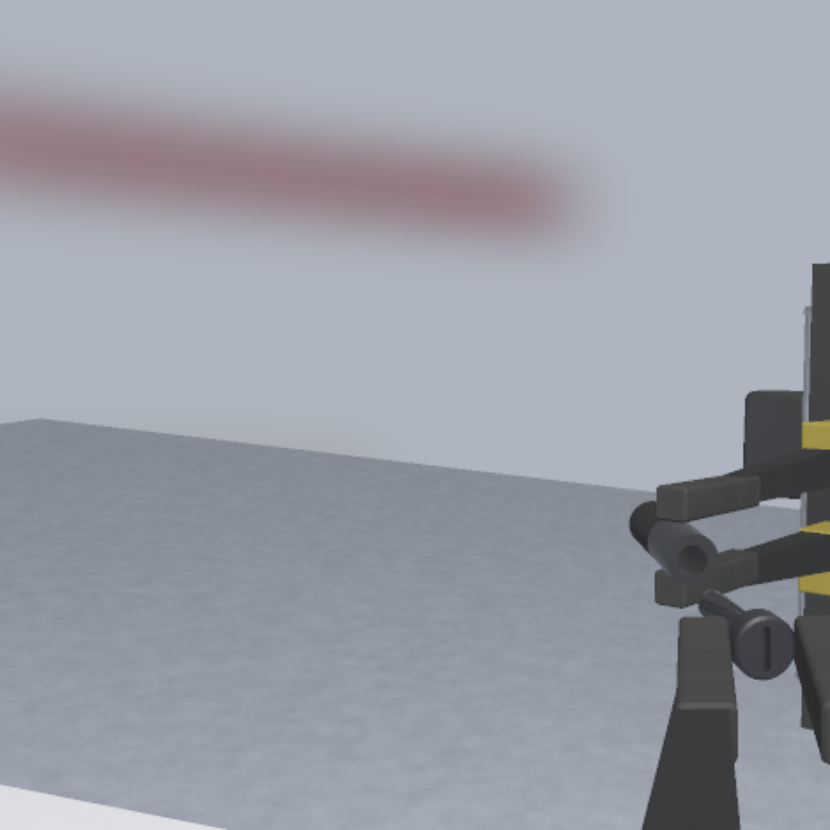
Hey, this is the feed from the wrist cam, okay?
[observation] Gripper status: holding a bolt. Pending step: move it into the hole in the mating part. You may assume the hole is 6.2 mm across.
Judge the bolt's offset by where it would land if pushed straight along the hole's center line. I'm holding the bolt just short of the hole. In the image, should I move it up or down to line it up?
up
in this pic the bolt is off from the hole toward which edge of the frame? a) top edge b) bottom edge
b
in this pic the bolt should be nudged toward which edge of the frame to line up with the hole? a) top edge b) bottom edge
a
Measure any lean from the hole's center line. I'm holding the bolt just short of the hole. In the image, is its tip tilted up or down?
Down
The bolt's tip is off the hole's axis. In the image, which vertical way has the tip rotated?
Down
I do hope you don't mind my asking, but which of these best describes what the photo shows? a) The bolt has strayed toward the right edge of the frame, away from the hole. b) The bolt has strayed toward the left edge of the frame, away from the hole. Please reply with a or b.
b
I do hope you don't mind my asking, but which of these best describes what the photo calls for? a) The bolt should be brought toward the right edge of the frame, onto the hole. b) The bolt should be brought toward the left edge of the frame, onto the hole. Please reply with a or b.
a
